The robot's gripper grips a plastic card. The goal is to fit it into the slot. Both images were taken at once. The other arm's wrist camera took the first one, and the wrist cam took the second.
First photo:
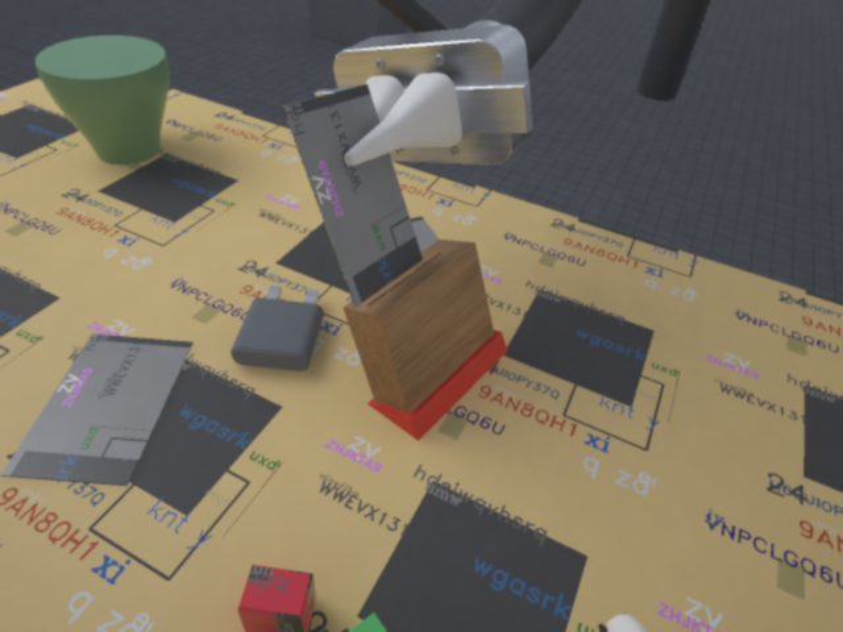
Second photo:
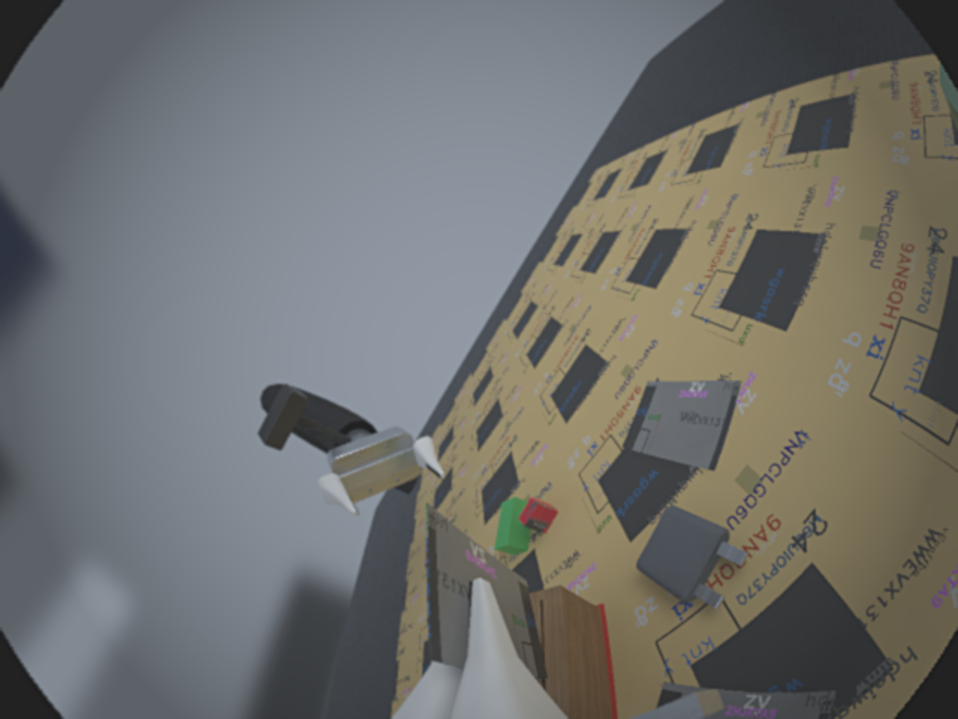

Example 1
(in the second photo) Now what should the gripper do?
Swing the plastic card's tail end 9 degrees away from the camera, pivoting on its leading end. Roll it 8 degrees clockwise, as seen from its tail end. Shift the plastic card 9.5 mm down in the image and 6.1 mm toward the camera. Then push it straight in.
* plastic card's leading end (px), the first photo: (391, 281)
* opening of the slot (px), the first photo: (407, 276)
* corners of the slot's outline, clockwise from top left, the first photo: (368, 303), (439, 252), (441, 252), (370, 304)
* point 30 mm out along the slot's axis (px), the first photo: (391, 219)
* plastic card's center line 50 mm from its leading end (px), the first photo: (356, 177)
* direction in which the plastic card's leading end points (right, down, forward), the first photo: [0.29, 0.90, 0.32]
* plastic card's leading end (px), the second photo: (536, 628)
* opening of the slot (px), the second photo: (542, 649)
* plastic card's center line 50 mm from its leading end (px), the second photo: (486, 605)
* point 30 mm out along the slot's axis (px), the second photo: (506, 639)
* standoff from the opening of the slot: 3.5 mm
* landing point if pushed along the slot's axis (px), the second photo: (539, 629)
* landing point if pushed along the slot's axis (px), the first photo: (393, 288)
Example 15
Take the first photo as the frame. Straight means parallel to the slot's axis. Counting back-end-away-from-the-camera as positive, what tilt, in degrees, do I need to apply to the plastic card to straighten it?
-9 degrees
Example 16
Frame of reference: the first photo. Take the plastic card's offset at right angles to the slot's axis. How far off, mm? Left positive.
7.8 mm
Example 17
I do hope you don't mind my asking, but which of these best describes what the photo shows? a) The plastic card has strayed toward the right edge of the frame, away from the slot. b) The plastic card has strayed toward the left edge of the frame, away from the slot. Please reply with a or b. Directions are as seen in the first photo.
b
